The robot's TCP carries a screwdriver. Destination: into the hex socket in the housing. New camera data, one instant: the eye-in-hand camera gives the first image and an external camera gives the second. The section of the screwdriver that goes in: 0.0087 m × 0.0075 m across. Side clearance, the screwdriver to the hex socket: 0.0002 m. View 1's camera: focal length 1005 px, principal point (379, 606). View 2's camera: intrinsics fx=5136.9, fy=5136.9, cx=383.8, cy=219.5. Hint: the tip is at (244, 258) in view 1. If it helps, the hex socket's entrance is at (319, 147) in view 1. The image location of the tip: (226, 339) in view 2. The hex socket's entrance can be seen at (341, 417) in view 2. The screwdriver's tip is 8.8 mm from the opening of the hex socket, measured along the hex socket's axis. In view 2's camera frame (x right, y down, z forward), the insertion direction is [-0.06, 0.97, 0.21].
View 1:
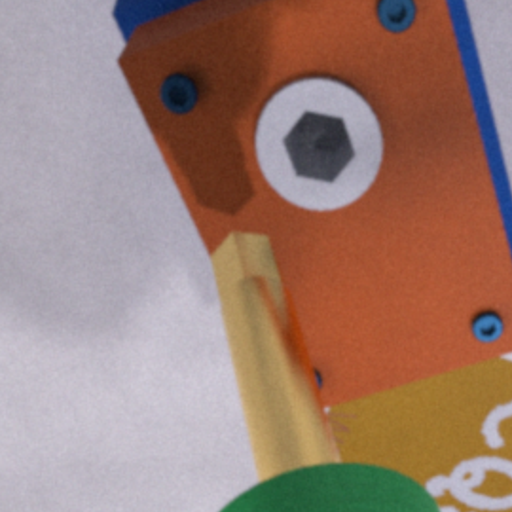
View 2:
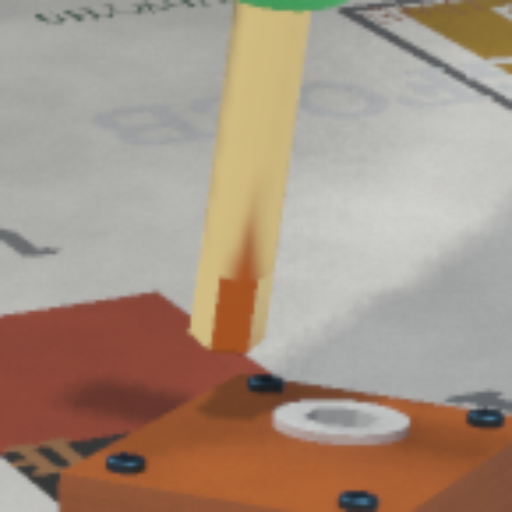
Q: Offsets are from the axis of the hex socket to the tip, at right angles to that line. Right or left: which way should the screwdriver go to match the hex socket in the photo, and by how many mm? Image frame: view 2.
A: Right, 13.7 mm
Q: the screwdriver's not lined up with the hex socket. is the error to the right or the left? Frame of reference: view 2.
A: to the left
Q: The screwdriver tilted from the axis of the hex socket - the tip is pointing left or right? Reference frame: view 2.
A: Left
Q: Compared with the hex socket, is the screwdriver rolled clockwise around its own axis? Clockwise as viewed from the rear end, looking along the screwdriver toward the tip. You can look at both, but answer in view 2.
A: Yes
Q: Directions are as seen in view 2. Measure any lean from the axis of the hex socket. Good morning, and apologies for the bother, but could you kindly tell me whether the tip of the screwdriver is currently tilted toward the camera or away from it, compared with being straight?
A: Away
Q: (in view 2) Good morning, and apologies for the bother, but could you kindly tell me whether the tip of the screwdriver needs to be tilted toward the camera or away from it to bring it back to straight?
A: Toward
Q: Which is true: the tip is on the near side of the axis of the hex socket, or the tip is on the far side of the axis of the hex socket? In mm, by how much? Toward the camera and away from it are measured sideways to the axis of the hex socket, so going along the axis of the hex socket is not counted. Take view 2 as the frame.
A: 1.9 mm to the near side
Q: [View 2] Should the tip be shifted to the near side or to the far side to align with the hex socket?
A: Far side
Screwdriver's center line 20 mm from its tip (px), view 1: (270, 361)
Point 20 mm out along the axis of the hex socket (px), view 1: (313, 215)
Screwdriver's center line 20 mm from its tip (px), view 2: (248, 184)
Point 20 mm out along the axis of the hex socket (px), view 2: (353, 247)
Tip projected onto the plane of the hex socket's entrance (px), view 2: (222, 414)
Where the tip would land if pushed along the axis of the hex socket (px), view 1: (250, 228)
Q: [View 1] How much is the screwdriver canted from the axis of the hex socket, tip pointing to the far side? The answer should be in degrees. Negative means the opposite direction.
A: -6
